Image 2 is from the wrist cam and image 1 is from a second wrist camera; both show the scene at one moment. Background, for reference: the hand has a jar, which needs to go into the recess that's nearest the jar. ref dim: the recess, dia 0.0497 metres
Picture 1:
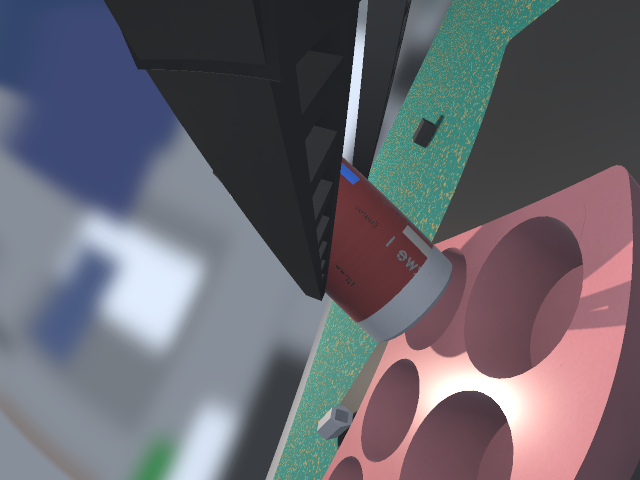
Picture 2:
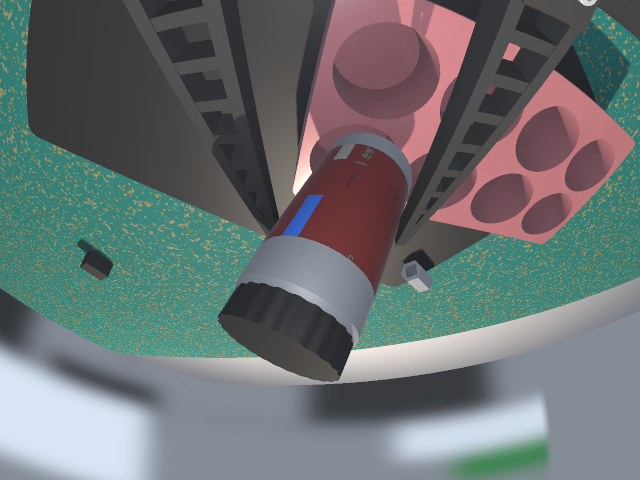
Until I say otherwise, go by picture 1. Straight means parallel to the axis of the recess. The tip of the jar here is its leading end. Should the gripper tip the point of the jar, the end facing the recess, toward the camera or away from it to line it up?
Away from it

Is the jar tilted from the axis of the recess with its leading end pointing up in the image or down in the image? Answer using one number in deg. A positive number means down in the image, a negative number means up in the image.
21

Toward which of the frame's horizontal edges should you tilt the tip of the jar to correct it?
Toward the top edge

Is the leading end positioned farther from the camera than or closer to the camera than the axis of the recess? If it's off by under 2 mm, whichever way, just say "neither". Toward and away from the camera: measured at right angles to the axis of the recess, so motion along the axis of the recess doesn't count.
Closer

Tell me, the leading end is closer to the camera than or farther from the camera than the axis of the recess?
Closer

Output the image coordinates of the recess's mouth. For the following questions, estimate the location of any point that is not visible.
[432, 297]

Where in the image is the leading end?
[414, 303]

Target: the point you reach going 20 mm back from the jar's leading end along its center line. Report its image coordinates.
[382, 271]

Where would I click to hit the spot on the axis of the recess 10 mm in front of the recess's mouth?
[414, 289]

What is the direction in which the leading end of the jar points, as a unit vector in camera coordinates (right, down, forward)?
[0.71, 0.70, -0.09]

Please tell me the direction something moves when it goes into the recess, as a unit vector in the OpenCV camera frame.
[0.92, 0.40, 0.02]

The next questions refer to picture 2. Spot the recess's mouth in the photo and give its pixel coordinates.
[354, 162]

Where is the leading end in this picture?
[369, 170]

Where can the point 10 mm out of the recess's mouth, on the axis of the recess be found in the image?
[355, 174]

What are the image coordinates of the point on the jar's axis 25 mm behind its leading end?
[354, 199]

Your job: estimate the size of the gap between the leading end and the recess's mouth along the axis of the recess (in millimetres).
9.5

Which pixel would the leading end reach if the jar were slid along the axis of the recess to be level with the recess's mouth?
[367, 159]

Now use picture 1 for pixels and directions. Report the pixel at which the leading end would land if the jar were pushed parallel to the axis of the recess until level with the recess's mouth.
[432, 310]
